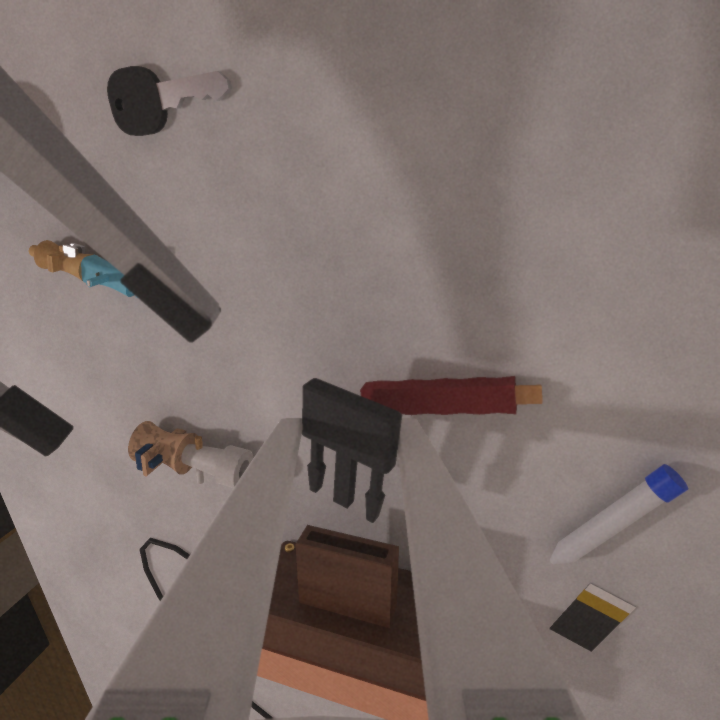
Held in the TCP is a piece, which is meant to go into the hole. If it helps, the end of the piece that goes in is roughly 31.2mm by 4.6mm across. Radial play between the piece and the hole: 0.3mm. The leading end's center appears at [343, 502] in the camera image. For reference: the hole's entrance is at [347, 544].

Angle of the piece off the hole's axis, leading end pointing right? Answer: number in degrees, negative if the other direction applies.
-4
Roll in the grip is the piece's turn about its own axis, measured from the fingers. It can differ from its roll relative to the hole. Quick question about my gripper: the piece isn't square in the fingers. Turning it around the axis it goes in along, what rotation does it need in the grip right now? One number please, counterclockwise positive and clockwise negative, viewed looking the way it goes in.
32°
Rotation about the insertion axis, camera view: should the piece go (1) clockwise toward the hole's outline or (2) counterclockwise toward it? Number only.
2
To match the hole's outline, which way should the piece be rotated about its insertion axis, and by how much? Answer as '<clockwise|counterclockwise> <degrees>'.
counterclockwise 14
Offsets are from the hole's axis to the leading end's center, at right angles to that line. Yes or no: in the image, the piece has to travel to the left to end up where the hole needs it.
No
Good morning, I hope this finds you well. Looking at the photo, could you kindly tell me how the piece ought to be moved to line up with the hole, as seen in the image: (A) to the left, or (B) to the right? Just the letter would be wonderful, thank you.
B
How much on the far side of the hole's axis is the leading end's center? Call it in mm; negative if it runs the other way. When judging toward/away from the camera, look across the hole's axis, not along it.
2
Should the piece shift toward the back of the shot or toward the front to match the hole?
Toward the front
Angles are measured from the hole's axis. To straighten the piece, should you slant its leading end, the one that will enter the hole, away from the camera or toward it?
toward
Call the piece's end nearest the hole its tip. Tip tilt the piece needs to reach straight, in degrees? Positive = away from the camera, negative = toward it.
-6°
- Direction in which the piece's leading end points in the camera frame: [-0.07, 0.87, 0.49]
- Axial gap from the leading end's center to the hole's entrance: 18 mm
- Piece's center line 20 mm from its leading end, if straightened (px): [342, 456]
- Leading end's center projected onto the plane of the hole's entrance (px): [344, 540]
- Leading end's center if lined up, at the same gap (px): [346, 505]
